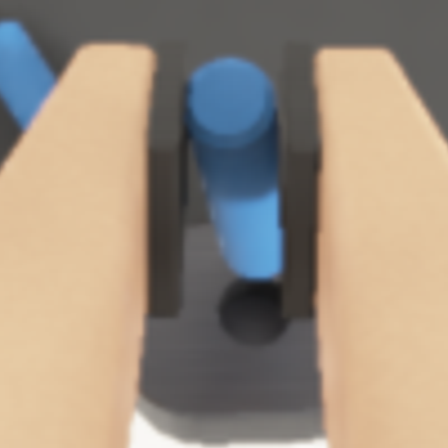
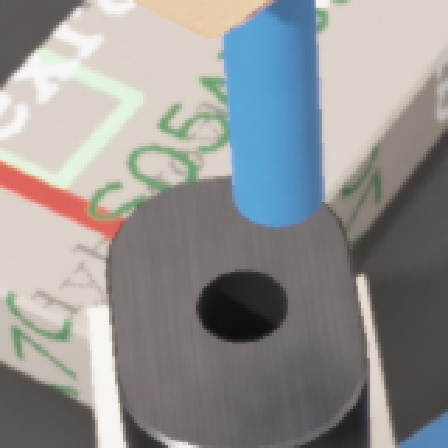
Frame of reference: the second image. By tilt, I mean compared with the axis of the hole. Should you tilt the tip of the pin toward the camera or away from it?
away
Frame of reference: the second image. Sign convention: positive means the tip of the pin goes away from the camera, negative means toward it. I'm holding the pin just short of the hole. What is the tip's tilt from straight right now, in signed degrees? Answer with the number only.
-4
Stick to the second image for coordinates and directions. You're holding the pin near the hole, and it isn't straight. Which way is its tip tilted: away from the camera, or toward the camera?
toward
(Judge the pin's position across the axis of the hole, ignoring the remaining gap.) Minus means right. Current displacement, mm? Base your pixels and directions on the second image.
-3.5 mm
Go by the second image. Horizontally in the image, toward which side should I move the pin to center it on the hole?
The left.
